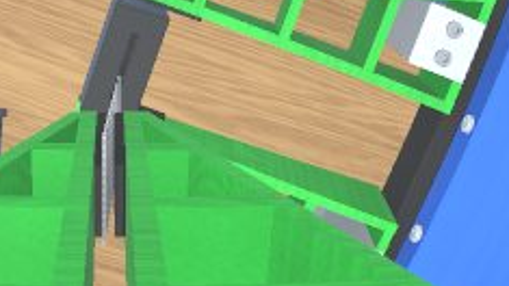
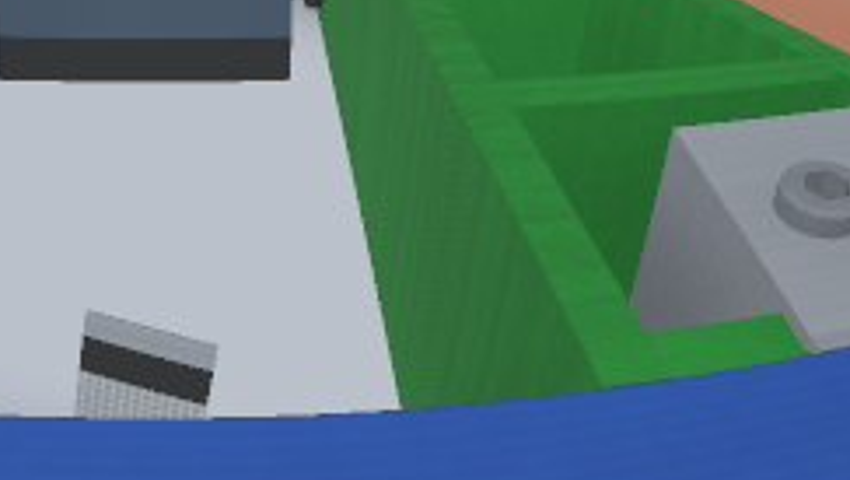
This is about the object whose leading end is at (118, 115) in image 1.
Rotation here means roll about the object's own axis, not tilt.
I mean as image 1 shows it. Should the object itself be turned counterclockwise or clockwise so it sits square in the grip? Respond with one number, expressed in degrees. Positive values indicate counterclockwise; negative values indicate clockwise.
0
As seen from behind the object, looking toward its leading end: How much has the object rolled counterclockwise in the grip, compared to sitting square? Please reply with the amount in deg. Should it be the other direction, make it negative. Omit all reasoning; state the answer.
0
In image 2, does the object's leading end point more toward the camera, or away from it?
toward
